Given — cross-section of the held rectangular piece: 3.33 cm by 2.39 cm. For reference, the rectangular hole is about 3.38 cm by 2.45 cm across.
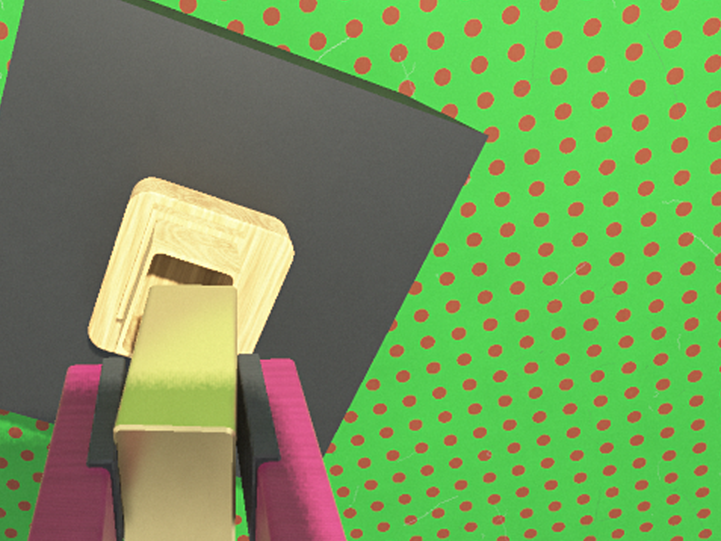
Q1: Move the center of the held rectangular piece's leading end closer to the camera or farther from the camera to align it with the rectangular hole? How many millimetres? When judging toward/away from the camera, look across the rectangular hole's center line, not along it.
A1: Closer, 1.0 mm
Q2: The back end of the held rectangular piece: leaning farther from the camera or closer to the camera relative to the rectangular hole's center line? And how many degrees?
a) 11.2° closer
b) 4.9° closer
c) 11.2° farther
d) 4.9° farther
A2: d
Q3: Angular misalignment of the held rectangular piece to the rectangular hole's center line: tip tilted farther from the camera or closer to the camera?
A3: Closer
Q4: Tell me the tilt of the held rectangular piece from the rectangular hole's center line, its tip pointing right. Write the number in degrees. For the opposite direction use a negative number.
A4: 3.2
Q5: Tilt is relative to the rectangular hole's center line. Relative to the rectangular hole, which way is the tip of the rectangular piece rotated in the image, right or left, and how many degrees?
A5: Right, 3.2 degrees
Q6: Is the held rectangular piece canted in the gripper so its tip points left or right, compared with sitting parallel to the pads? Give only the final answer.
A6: Right
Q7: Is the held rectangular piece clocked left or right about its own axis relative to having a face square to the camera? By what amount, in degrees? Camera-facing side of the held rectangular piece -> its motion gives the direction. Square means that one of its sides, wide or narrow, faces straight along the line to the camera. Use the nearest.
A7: Left, 6.7°
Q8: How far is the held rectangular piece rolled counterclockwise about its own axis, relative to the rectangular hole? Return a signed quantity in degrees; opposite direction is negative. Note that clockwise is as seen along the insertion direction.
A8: 20.2
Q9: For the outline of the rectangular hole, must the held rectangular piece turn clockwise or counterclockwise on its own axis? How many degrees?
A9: Clockwise, 20.2°
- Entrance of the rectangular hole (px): (176, 314)
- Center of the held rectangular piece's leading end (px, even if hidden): (194, 336)
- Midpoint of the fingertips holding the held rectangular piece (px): (182, 398)
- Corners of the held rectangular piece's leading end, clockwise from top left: (151, 285), (235, 286), (234, 383), (156, 381)
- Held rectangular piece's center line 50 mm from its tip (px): (179, 463)
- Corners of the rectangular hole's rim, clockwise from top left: (154, 250), (235, 276), (197, 373), (120, 349)
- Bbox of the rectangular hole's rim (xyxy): [120, 250, 235, 373]
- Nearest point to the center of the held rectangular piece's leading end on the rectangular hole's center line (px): (175, 332)
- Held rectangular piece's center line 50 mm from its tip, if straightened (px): (193, 448)
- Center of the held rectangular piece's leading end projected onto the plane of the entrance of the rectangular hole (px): (194, 317)
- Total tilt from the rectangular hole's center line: 5.8°
